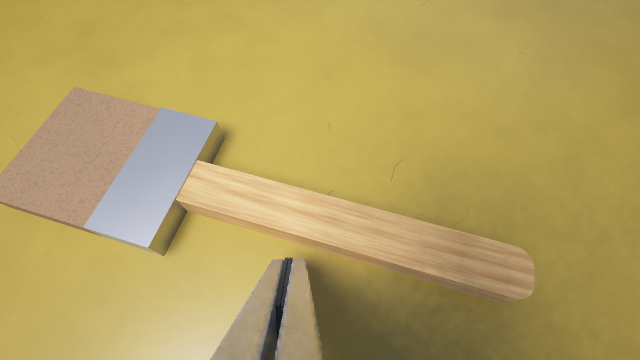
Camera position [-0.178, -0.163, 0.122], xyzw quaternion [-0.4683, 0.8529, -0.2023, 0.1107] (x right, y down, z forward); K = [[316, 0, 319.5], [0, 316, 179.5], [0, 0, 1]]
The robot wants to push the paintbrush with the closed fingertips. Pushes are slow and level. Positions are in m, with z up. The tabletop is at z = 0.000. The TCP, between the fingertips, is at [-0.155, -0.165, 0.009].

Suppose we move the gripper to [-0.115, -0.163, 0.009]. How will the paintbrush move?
It slides, and turns counterclockwise by about 10° (seen from above).

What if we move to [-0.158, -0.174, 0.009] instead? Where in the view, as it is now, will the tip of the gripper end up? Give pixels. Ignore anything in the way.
[314, 265]
